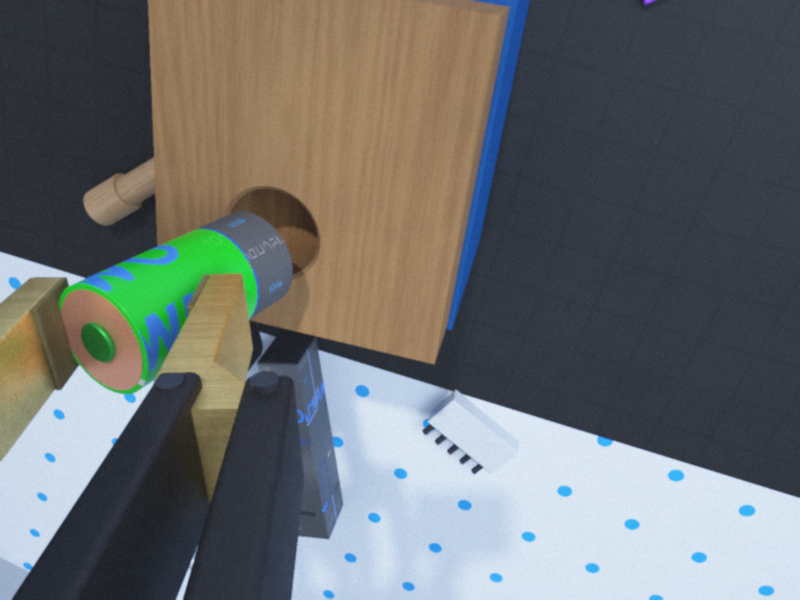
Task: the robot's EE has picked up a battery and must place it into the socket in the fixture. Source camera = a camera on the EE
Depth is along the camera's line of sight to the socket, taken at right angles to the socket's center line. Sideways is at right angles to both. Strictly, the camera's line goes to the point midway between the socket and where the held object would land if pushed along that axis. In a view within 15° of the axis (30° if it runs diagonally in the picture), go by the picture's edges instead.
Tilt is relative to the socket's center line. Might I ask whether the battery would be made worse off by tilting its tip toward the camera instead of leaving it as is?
Yes
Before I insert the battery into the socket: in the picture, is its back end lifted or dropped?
Lifted
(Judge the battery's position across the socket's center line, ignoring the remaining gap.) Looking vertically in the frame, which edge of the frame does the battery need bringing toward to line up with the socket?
The top edge
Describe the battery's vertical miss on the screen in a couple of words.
Too far down
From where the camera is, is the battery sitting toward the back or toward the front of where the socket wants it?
back
